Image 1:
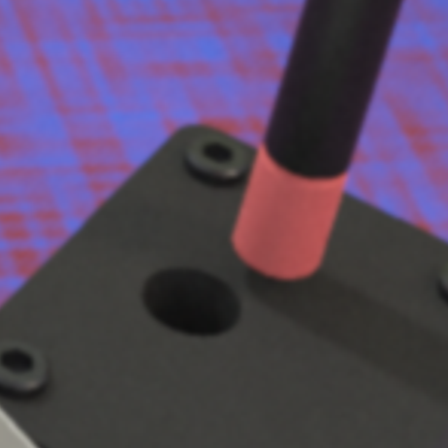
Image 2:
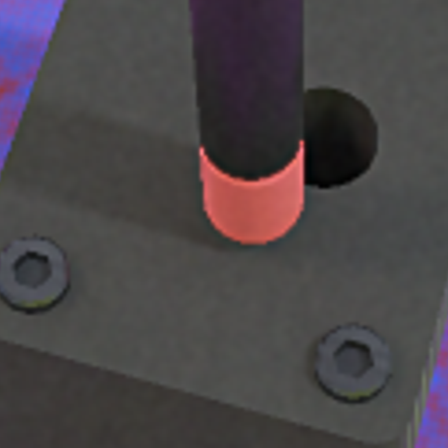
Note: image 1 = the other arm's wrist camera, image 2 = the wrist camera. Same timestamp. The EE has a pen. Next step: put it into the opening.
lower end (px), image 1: [274, 255]
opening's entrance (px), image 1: [191, 301]
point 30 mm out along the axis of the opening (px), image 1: [255, 38]
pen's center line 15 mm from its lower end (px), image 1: [313, 129]
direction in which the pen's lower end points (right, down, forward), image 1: [-0.13, 0.84, 0.53]
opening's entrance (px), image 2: [324, 137]
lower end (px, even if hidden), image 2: [254, 201]
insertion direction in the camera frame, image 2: [-0.03, 0.57, 0.82]
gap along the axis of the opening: 2.3 mm
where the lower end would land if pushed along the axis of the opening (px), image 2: [253, 213]
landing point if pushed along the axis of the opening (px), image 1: [269, 274]

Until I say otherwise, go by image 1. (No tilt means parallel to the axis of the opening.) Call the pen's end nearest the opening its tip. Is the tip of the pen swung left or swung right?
It's swung left.

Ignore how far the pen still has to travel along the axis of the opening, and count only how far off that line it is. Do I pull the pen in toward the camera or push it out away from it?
Pull it in toward the camera, 6.5 mm.

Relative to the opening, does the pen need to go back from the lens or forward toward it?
Forward toward the lens, 6.5 mm.

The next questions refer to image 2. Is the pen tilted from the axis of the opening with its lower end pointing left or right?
right

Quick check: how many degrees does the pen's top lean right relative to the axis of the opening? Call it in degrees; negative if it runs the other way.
-2
